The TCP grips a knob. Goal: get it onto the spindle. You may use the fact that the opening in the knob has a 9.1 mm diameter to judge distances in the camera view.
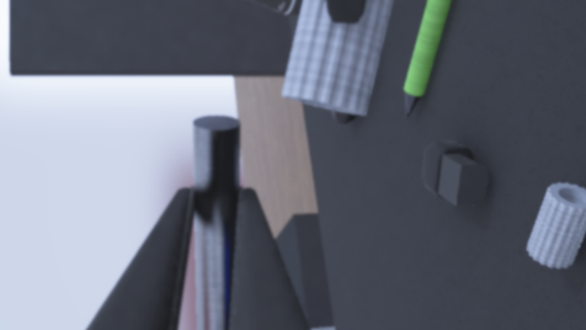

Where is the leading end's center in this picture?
[323, 105]
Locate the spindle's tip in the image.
[216, 122]
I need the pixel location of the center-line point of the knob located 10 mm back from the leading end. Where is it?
[336, 49]
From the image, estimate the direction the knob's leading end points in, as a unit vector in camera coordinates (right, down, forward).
[-0.22, 0.97, 0.07]
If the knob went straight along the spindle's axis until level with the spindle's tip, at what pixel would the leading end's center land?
[322, 131]
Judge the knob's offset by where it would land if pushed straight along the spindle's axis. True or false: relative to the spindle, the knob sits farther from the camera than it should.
False
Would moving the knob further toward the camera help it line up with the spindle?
No
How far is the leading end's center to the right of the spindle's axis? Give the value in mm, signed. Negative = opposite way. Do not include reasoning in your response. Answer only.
19.3
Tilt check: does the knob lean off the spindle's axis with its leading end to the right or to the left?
left
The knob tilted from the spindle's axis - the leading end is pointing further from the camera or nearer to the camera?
nearer
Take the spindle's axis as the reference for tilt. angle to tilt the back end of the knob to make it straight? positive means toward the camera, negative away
+20°
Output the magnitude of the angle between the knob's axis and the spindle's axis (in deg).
23°
